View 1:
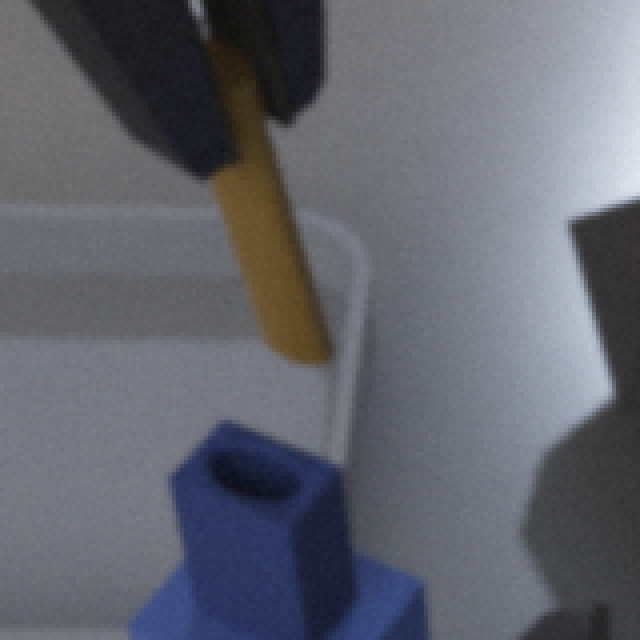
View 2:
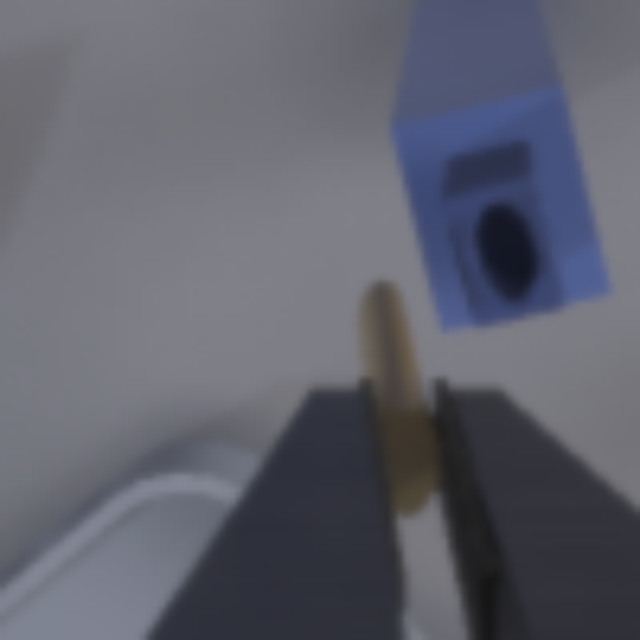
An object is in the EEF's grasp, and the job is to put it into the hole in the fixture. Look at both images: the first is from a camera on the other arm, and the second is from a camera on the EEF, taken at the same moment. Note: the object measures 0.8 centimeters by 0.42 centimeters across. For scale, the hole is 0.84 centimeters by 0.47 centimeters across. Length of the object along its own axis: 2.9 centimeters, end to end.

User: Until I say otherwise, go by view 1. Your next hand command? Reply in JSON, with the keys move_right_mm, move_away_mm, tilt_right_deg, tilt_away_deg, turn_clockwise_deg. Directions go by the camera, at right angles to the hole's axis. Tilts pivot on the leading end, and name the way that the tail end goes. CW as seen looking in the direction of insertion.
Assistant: {"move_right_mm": -5.0, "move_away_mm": -10.1, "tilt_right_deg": 7, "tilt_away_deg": 0, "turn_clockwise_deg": -15}

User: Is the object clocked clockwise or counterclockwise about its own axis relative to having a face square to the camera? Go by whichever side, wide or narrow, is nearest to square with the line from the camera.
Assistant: counterclockwise
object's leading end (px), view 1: [297, 340]
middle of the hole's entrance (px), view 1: [254, 470]
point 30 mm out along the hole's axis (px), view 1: [205, 181]
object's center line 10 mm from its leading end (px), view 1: [269, 252]
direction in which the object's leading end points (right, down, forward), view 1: [0.08, 0.67, 0.74]
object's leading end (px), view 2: [382, 326]
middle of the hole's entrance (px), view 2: [504, 253]
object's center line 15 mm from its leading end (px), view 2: [394, 391]
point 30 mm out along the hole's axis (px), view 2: [512, 353]
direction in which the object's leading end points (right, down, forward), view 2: [0.00, -0.26, 0.97]
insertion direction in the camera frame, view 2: [0.10, -0.19, 0.98]
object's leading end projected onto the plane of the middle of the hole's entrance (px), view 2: [383, 313]
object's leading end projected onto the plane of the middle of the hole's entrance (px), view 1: [302, 374]

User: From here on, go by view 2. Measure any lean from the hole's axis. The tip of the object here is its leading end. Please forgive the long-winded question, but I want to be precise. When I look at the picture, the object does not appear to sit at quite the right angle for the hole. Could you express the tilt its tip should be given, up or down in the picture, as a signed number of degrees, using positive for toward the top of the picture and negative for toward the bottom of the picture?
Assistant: -4°

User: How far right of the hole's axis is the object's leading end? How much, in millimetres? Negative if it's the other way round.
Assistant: -9.9

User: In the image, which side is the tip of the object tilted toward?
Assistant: Left

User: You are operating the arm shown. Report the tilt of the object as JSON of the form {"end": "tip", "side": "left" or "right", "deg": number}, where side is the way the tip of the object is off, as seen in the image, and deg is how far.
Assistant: {"end": "tip", "side": "left", "deg": 6}
